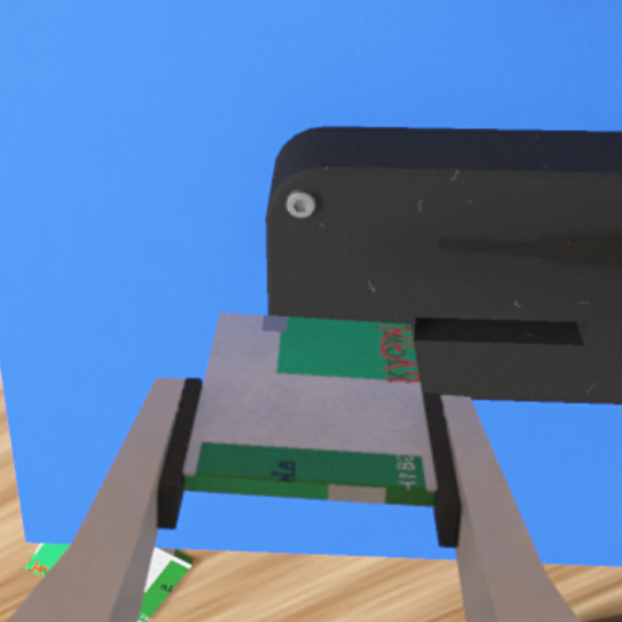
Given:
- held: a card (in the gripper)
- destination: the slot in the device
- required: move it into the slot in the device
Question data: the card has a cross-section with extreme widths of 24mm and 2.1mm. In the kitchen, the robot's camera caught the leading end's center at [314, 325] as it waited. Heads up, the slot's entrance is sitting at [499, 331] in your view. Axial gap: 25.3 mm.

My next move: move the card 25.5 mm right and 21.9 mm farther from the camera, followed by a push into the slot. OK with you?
No. Swing the card's tail end 2 degrees left and 8 degrees farther from the camera, pivoting on its leading end. Roll it 3 degrees counterclockwise, as seen from its tail end. Then make that move, and push it straight in.
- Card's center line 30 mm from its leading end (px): [309, 477]
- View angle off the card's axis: 28 degrees
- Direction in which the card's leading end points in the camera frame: [0.03, -0.22, 0.97]
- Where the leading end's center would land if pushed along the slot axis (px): [321, 220]
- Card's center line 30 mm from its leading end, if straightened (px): [301, 516]
